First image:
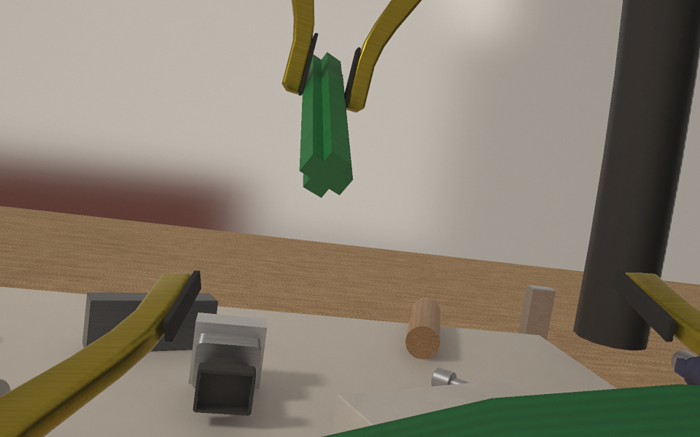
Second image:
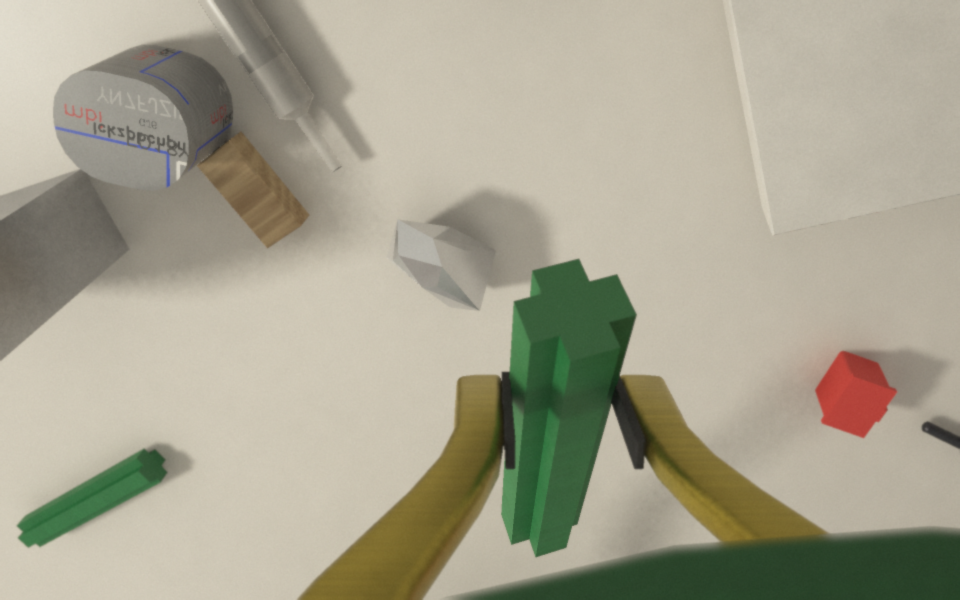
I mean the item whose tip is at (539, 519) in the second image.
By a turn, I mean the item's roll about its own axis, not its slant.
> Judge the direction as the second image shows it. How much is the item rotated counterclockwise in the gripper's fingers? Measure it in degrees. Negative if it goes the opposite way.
+17
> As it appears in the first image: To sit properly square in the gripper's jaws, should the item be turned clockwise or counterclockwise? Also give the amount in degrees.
Counterclockwise, 17°
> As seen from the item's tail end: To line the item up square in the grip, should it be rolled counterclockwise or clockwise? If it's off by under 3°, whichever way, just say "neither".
Clockwise
